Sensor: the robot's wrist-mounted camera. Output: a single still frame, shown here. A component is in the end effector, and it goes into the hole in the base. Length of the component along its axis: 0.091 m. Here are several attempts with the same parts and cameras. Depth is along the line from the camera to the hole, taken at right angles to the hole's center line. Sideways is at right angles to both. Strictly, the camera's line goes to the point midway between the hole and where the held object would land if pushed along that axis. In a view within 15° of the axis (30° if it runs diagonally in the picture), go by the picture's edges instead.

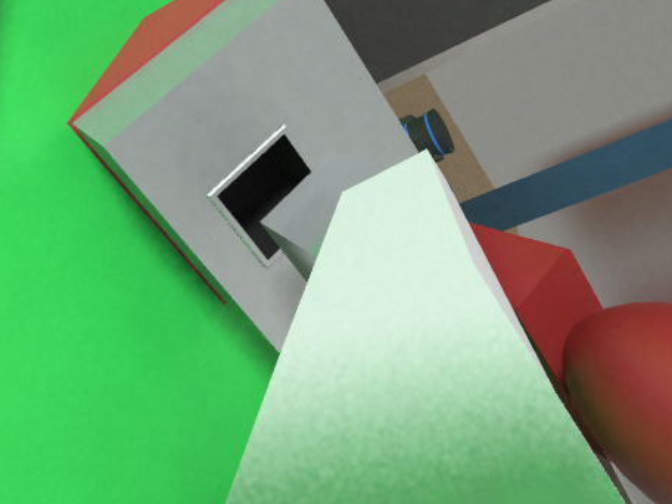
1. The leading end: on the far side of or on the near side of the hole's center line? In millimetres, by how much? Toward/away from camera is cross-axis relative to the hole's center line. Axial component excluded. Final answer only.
0 mm

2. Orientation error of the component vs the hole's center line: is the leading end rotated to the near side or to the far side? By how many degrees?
0°

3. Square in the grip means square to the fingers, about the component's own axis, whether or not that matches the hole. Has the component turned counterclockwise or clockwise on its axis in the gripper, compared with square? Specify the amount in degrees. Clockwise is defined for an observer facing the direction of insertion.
0°
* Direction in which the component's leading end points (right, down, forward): [-0.48, -0.09, 0.87]

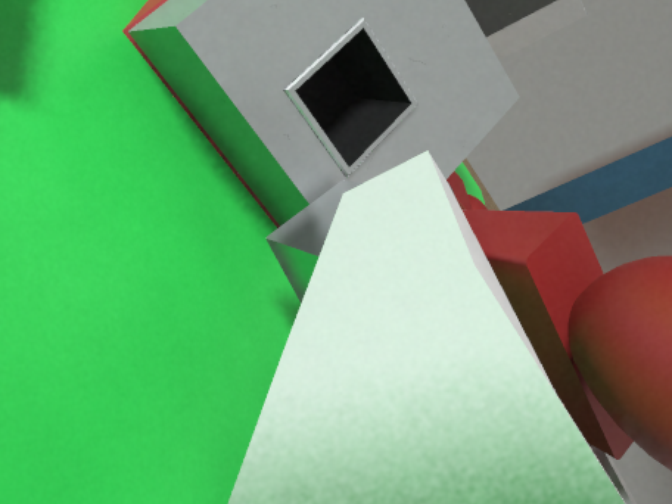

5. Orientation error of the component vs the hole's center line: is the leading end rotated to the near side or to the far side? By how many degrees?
1° to the far side

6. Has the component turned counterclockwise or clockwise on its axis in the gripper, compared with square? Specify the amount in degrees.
11° clockwise
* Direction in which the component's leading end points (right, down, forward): [-0.48, 0.04, 0.87]

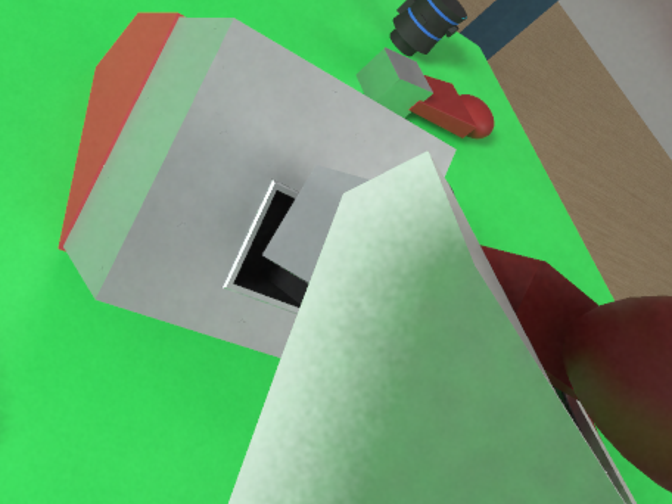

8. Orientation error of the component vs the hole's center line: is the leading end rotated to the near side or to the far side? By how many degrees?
2° to the far side

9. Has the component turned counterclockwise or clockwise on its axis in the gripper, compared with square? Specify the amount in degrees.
16° counterclockwise
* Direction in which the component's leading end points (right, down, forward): [-0.48, -0.04, 0.88]

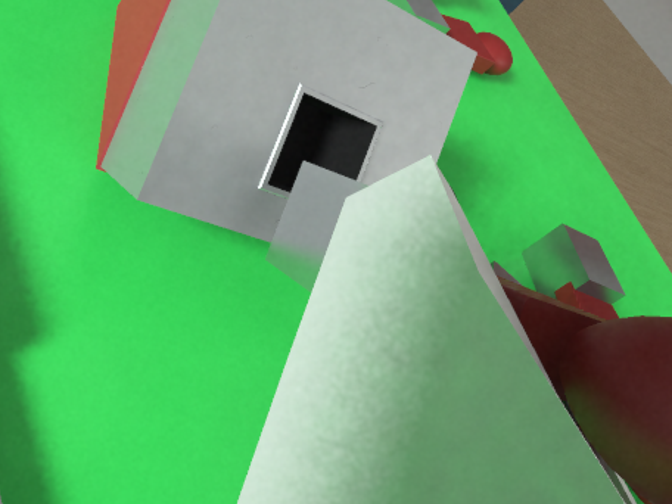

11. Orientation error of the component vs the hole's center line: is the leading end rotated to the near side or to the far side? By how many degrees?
1° to the near side

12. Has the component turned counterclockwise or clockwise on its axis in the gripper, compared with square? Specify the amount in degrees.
29° counterclockwise
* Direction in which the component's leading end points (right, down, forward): [-0.48, -0.09, 0.87]

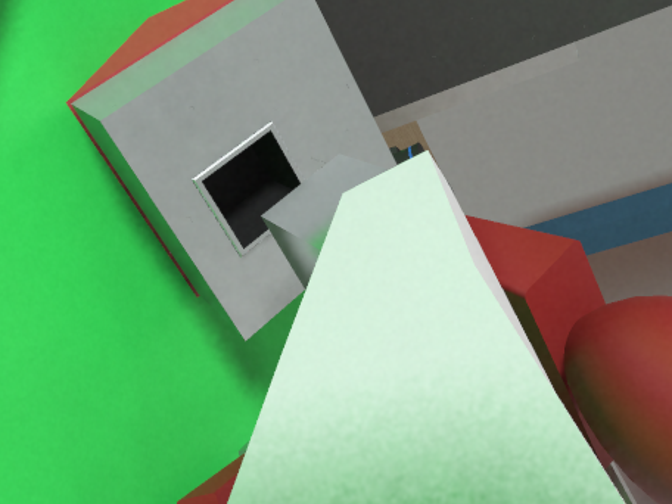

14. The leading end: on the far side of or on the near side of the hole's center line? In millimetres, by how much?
0 mm

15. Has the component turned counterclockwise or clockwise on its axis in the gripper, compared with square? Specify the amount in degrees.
6° clockwise
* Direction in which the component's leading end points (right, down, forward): [-0.48, -0.08, 0.87]

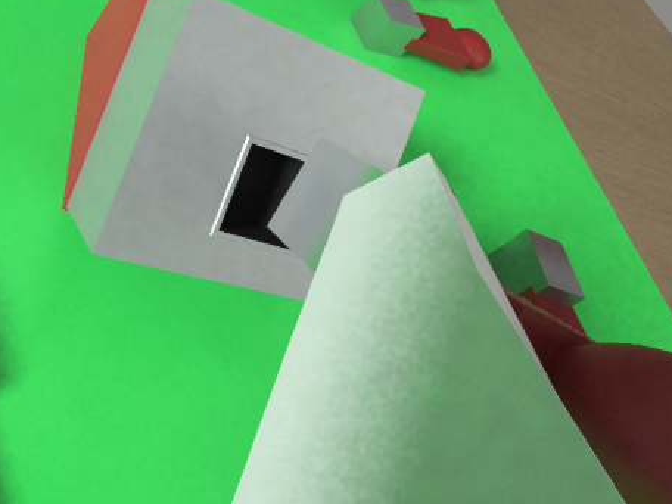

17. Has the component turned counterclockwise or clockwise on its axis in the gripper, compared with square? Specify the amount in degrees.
22° counterclockwise
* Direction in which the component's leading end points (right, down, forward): [-0.43, -0.20, 0.88]

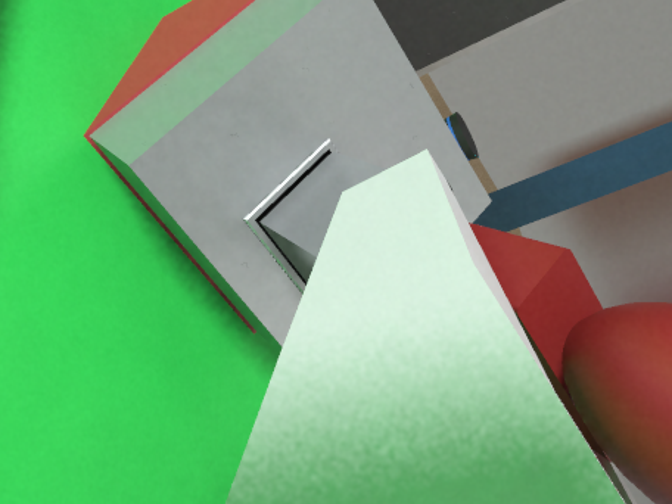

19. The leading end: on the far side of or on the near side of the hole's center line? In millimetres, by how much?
0 mm

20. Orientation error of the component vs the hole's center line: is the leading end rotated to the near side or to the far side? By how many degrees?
0°

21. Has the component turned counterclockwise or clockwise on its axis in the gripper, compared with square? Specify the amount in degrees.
0°
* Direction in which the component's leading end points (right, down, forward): [-0.48, -0.09, 0.87]

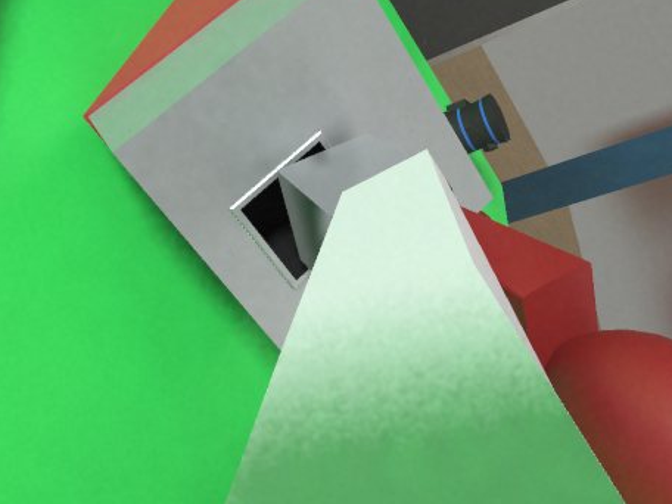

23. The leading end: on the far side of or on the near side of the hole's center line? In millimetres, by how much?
2 mm to the far side

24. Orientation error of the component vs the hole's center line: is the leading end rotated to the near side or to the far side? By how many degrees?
2° to the near side

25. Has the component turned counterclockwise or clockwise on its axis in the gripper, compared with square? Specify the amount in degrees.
19° clockwise
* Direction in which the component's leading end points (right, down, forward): [-0.41, -0.21, 0.89]
